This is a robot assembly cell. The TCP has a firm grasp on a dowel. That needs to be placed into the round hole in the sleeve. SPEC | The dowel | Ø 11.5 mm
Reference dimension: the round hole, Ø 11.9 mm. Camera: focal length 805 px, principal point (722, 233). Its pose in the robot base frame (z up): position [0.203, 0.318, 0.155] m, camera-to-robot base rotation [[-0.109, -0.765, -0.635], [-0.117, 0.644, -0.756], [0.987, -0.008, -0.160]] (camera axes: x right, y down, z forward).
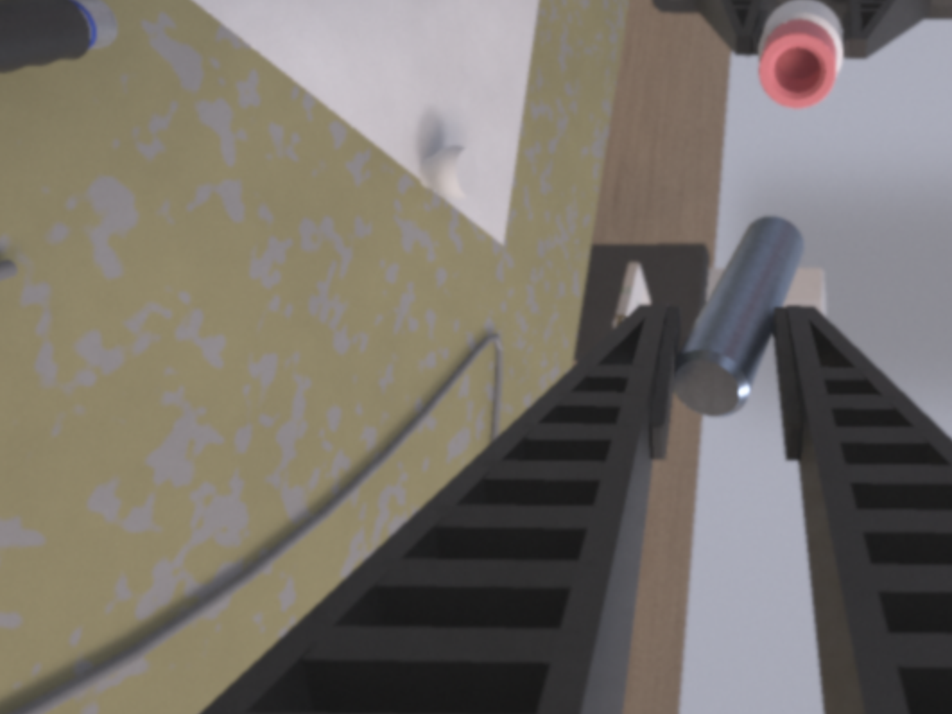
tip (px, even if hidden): (774, 241)
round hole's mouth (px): (797, 71)
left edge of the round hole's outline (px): (773, 68)
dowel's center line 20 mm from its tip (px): (749, 296)
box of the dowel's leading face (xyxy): [750, 218, 799, 264]
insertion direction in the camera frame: [0.13, -0.47, 0.87]
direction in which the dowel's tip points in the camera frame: [0.26, -0.44, 0.86]
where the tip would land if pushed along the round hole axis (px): (794, 116)
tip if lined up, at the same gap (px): (777, 183)
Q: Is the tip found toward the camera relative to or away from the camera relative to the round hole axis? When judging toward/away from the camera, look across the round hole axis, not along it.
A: away
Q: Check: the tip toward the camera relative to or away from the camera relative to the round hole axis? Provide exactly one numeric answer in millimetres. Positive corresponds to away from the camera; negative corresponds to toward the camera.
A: +12
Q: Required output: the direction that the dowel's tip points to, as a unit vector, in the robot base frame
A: [-0.24, -0.96, 0.13]
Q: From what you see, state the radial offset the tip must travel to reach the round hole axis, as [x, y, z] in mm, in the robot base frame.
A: [11.5, -2.5, 1.2]
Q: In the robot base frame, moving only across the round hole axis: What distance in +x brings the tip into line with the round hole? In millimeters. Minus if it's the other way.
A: +11
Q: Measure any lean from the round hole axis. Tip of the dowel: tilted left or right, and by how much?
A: Right by 8°
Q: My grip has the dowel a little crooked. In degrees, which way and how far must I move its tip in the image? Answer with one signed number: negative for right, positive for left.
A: 8°
